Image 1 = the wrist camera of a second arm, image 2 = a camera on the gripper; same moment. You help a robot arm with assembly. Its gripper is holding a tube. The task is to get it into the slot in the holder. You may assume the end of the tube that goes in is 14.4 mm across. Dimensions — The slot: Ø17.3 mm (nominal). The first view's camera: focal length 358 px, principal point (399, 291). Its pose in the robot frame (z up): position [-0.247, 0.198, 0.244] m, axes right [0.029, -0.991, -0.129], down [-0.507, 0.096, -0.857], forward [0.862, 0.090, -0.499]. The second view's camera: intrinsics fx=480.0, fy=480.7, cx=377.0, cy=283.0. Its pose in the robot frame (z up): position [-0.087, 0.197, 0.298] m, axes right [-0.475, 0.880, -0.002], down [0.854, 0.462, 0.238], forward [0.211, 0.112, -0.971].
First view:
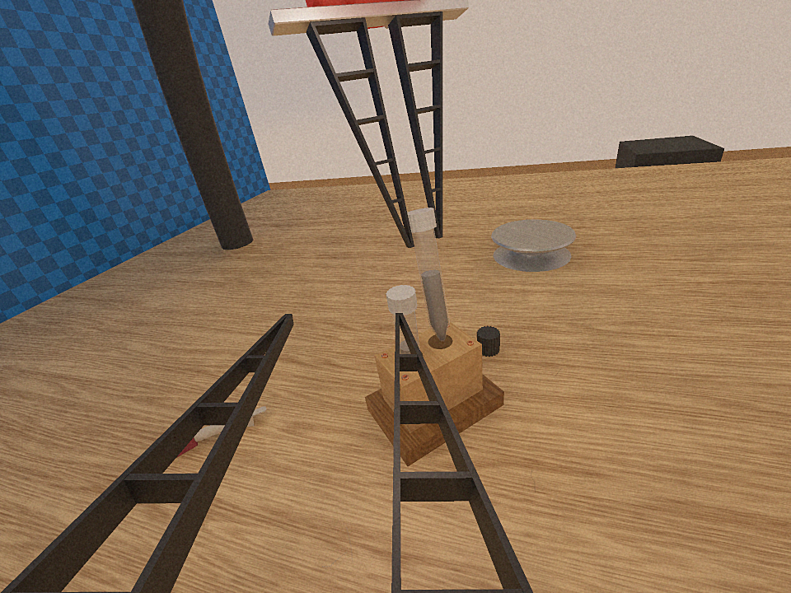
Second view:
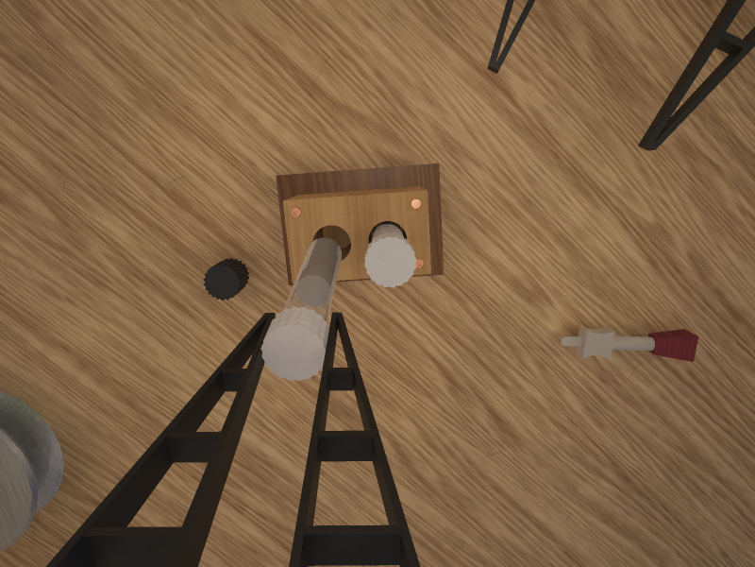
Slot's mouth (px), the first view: (440, 341)
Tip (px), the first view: (442, 340)
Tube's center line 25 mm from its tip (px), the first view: (436, 308)
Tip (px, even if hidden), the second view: (328, 243)
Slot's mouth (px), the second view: (331, 244)
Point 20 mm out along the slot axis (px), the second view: (327, 252)
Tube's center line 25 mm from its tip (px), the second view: (321, 264)
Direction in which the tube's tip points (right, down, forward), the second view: [0.01, -0.41, 0.91]
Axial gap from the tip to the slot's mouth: 0.5 mm
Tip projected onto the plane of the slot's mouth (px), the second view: (328, 243)
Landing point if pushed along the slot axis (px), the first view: (442, 340)

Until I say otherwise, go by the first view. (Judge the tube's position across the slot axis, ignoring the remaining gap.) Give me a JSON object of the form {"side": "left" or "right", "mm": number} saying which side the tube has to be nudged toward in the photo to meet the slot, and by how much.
{"side": "left", "mm": 1.6}

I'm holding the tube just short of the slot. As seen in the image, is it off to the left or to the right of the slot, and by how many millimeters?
To the right, 1.6 mm

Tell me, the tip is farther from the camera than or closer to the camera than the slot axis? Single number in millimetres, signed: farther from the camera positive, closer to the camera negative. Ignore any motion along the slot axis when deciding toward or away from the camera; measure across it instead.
+0.5

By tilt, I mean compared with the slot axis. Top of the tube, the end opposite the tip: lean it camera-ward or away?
Camera-ward

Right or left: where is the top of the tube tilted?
left

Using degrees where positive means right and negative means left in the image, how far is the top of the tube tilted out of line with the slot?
-5°

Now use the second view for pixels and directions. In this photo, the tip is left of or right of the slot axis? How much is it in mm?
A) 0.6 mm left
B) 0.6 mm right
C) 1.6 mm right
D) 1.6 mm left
D
